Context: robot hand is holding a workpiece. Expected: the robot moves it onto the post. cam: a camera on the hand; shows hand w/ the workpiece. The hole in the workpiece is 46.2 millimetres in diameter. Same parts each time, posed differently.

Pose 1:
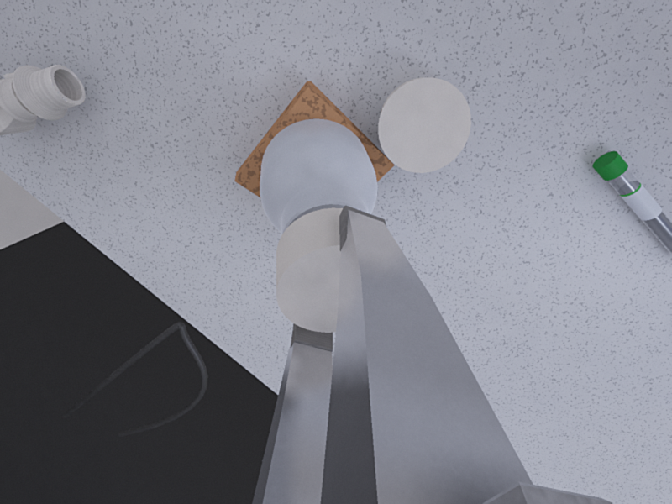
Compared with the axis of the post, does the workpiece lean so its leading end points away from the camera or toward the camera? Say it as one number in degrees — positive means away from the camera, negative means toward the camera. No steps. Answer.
0

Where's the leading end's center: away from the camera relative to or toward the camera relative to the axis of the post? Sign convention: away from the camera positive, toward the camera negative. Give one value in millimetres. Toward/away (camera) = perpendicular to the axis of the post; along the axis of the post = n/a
0.0
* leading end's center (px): (330, 253)

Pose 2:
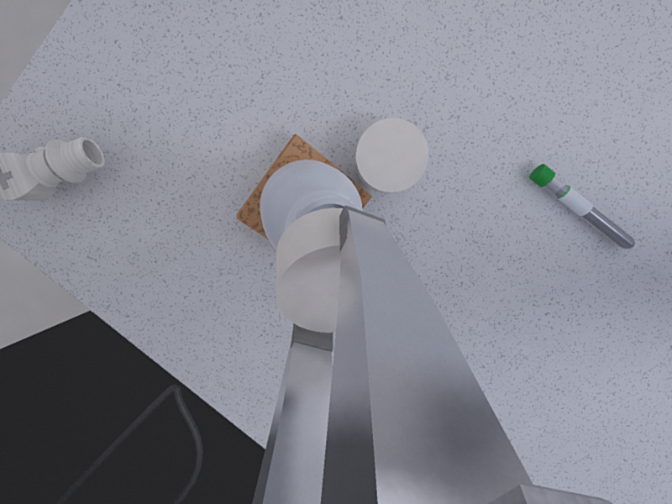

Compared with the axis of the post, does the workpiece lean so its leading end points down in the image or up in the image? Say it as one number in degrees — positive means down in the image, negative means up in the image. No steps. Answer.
-19

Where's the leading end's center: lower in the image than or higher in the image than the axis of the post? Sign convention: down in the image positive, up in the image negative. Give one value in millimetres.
-2.4
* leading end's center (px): (330, 253)

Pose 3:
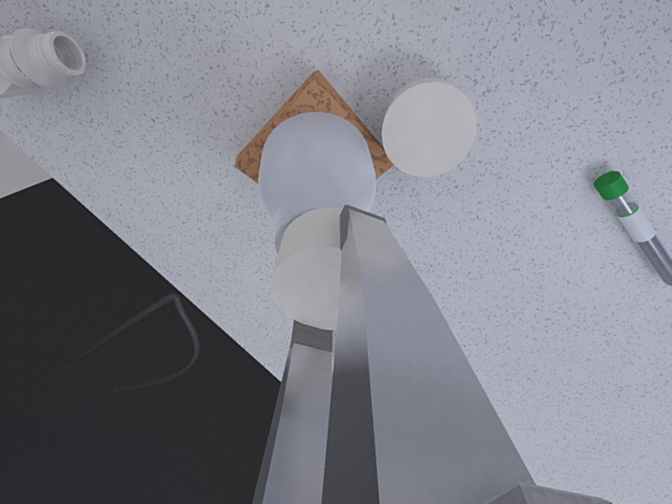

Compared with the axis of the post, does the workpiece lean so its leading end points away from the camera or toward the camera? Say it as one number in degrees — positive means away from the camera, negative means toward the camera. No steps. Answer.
4

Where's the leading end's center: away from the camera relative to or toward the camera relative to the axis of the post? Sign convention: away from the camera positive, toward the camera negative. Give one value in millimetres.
-4.5
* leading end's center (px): (335, 251)

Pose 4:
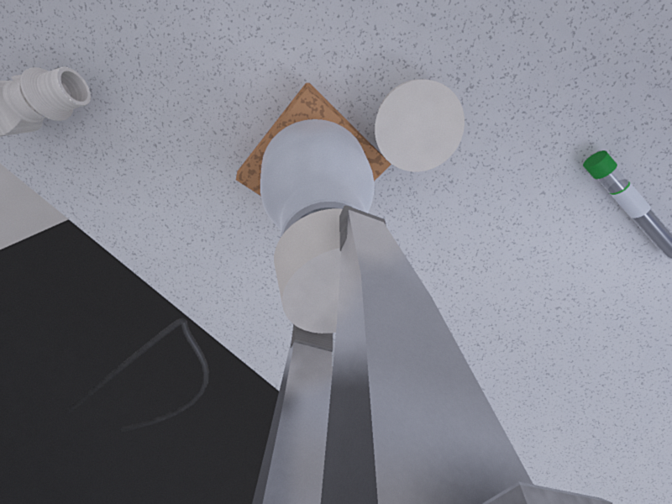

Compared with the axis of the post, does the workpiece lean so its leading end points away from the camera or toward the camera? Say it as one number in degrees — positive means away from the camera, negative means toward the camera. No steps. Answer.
-2

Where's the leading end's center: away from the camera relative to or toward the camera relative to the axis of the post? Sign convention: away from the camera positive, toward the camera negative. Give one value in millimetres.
-2.6
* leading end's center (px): (327, 254)

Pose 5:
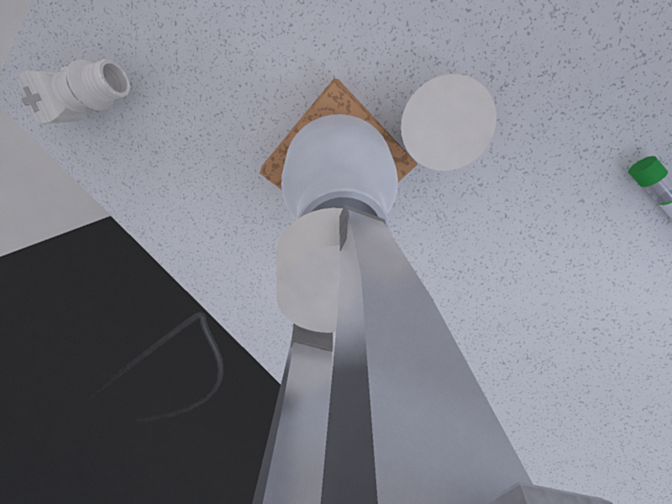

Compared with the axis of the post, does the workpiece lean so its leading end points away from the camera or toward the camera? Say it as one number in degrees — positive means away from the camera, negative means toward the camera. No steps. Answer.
-3

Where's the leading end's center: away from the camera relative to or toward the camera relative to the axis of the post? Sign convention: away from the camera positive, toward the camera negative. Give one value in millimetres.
4.2
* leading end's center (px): (330, 253)

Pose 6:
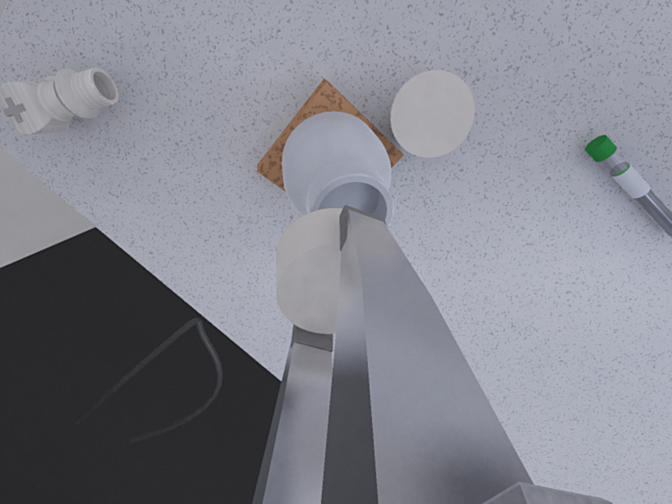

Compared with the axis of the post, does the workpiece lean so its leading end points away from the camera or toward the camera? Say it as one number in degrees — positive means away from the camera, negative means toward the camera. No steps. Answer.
-1

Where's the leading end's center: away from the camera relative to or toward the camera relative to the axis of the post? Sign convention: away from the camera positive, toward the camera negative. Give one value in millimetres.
0.5
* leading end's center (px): (330, 254)

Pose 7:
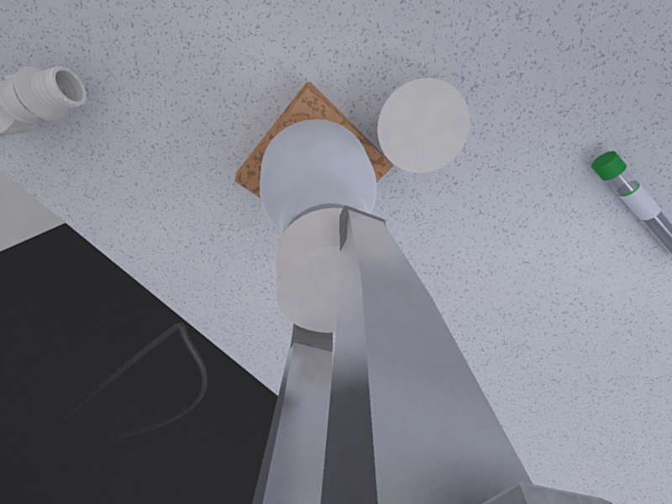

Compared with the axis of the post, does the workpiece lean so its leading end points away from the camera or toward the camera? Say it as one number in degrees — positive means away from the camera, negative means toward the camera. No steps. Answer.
0

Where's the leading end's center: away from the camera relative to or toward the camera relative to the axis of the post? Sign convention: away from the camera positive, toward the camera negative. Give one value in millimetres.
0.0
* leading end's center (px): (330, 253)

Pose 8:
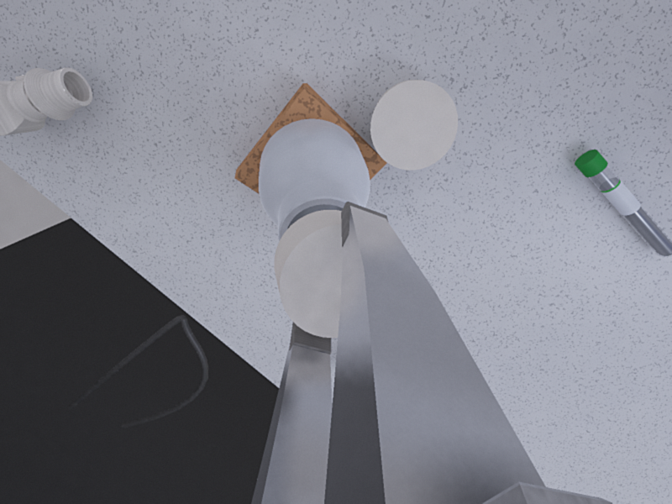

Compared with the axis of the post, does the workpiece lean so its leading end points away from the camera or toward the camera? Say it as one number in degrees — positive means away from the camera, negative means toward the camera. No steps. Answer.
19

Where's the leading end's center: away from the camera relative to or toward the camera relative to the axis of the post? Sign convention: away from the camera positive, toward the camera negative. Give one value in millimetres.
0.4
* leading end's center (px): (327, 261)
